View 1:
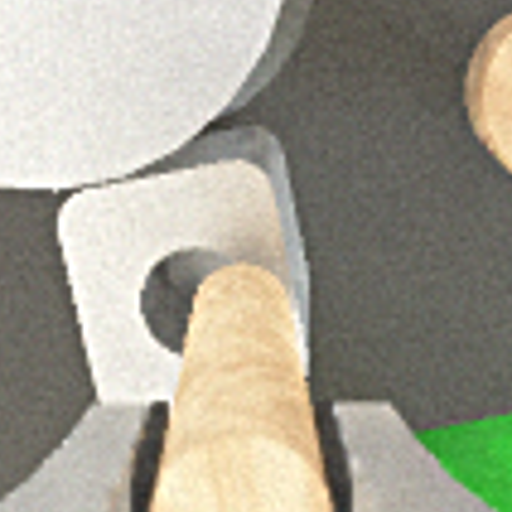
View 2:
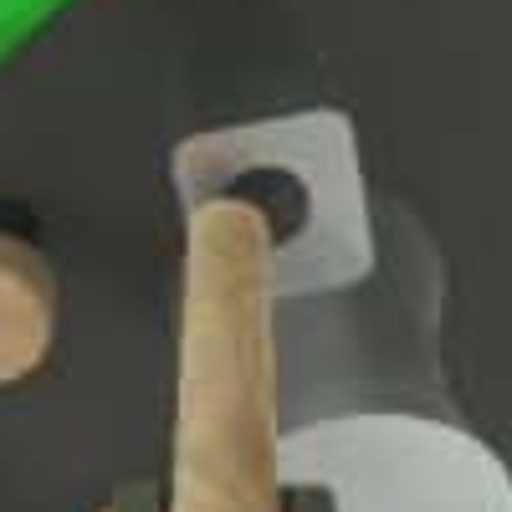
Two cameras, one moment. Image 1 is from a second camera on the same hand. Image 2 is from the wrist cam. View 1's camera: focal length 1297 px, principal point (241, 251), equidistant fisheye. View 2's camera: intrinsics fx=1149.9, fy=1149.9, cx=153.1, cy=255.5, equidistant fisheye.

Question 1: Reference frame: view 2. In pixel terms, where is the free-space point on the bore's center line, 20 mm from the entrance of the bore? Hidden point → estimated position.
(275, 263)

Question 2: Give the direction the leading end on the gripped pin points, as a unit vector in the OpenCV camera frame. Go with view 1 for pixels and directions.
[0.00, -0.13, 0.99]

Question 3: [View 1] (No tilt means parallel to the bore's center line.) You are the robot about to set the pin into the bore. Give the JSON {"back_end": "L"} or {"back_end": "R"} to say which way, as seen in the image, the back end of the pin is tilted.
{"back_end": "R"}

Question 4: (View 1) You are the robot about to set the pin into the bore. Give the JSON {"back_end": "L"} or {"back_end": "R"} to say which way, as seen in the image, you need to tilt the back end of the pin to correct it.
{"back_end": "L"}

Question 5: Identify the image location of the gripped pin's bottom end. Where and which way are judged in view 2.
(228, 232)

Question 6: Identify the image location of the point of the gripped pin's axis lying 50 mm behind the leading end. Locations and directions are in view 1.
(241, 397)

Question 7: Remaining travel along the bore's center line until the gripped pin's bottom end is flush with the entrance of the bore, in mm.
8 mm

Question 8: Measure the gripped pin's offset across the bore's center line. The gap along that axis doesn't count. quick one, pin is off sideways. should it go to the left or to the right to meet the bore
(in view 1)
to the left

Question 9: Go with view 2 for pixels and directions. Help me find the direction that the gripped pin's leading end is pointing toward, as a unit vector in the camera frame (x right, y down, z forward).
[0.06, -0.55, 0.83]

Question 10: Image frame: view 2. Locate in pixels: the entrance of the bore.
(265, 207)

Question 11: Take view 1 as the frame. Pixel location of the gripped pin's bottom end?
(241, 311)

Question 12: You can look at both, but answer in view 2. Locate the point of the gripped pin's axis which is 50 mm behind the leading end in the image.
(226, 424)

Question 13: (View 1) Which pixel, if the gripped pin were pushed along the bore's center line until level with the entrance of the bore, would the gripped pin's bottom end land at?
(244, 299)

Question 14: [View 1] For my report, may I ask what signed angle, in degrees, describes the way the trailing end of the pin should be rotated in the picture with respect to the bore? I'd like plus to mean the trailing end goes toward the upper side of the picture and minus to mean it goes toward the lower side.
-4°

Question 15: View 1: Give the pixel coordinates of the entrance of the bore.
(196, 303)

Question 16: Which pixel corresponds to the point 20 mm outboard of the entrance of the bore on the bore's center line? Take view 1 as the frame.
(182, 338)

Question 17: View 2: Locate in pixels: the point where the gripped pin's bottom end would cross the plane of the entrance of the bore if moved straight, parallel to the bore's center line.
(226, 212)

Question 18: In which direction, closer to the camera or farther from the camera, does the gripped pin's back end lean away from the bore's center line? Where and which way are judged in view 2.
Farther

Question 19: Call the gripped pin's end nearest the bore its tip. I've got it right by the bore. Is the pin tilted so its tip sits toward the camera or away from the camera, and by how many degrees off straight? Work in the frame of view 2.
Tip toward the camera, 3°
